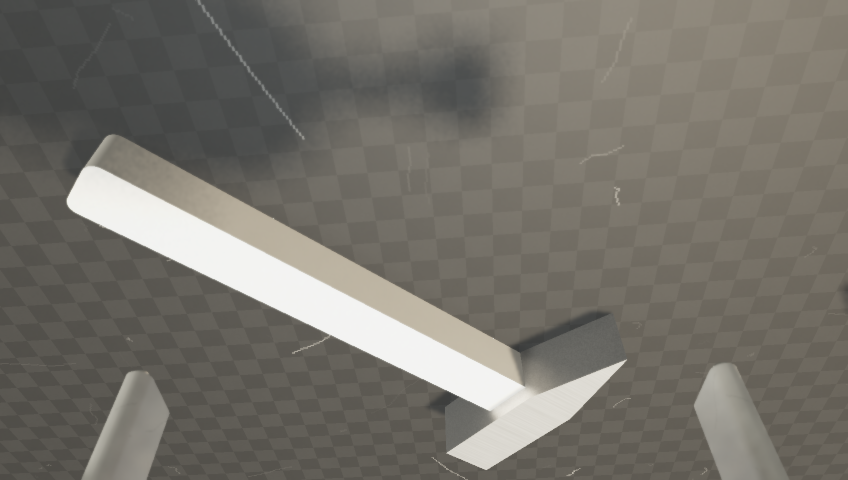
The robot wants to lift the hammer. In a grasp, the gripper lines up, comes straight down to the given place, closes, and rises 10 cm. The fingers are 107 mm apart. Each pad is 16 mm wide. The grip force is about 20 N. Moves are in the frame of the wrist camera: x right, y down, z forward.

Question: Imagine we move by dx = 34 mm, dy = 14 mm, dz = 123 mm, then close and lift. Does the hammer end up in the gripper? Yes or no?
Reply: No

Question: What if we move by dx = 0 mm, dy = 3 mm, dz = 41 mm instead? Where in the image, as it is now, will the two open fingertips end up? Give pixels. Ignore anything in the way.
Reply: (226, 363) and (632, 357)

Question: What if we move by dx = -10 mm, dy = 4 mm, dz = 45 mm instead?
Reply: (196, 366) and (590, 360)

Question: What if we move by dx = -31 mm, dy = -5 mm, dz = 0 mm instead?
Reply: (6, 365) and (541, 358)
